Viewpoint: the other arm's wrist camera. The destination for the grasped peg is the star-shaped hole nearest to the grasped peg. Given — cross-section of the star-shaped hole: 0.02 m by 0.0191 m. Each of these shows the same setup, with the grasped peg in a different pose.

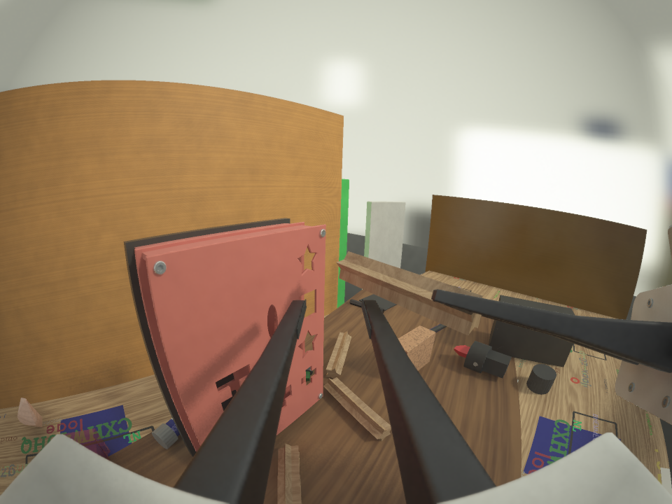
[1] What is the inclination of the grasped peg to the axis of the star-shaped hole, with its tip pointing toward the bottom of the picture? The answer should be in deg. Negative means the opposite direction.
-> -6.6
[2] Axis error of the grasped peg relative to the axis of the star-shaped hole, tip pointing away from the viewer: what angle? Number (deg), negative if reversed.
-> 17.0
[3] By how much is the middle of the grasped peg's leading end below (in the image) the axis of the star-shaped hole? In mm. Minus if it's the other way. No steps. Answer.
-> -2.2
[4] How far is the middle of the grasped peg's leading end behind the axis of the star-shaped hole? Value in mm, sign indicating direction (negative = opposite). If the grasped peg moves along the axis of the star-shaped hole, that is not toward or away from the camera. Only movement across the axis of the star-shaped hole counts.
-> -2.8
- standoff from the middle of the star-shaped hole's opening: 32.1 mm

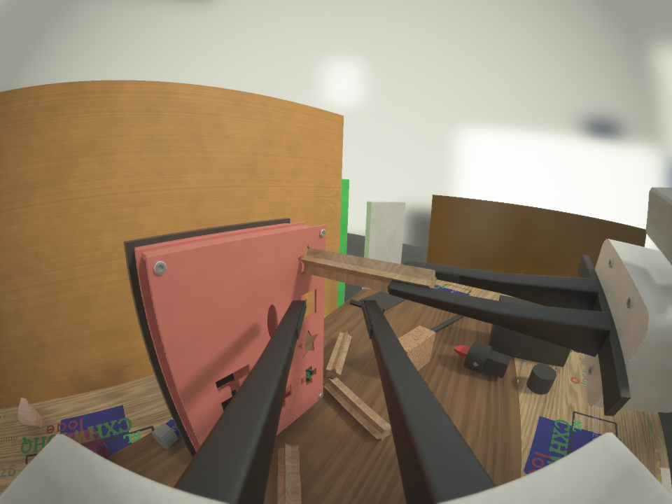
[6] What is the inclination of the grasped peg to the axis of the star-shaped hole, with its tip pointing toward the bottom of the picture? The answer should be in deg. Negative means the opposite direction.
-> 0.5
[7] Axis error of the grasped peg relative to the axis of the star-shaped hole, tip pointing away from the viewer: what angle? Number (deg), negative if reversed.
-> 0.3
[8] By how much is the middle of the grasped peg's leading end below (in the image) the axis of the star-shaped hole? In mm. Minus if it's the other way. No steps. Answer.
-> -0.1
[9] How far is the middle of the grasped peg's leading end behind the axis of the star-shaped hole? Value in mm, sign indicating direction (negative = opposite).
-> 0.1
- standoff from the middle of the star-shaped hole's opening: 0.5 mm
